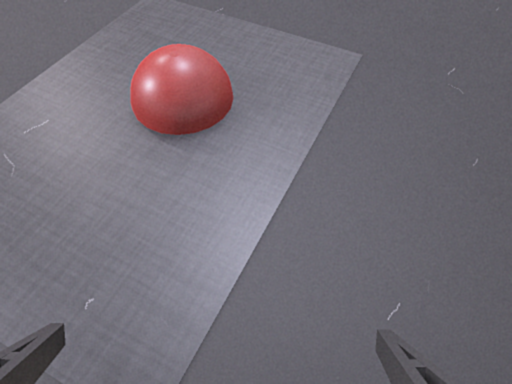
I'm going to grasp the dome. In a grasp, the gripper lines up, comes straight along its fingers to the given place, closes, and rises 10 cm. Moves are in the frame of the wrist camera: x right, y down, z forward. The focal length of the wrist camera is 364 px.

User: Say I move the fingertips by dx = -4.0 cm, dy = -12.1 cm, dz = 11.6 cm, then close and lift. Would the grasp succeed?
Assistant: No.

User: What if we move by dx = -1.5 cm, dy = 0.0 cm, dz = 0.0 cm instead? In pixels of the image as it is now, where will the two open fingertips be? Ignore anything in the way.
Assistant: [18, 334] and [329, 340]
